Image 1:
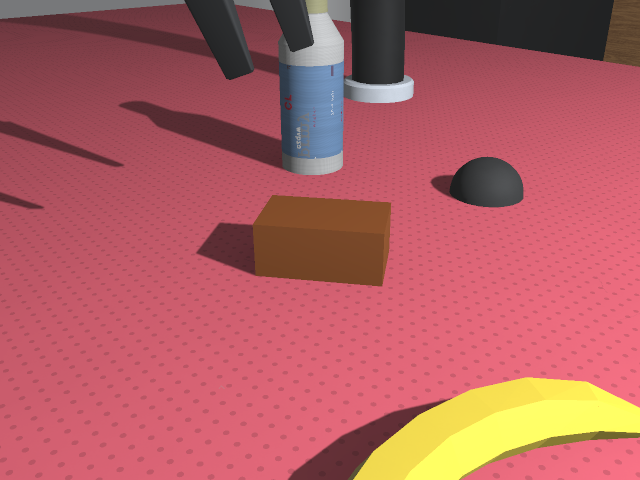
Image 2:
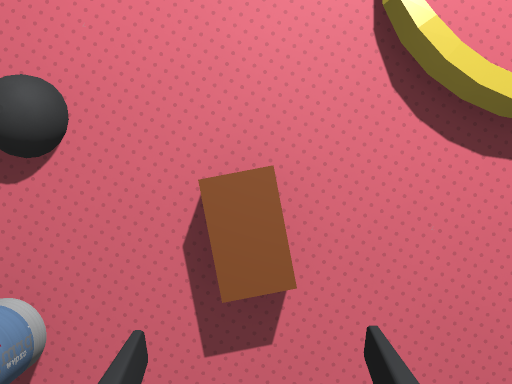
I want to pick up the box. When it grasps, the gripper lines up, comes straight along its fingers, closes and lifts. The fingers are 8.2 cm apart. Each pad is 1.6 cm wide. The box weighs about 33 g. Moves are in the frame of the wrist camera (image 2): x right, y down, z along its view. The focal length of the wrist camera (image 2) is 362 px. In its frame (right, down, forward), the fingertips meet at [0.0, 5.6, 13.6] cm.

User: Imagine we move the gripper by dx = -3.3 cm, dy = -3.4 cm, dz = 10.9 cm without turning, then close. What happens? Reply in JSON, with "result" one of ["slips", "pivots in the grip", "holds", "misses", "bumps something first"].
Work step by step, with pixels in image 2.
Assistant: Open fingertips: [146, 226] and [268, 224]
Their height above the table: 1.7 cm
Way in: a finger hits the box at [273, 248].
Answer: {"result": "bumps something first"}
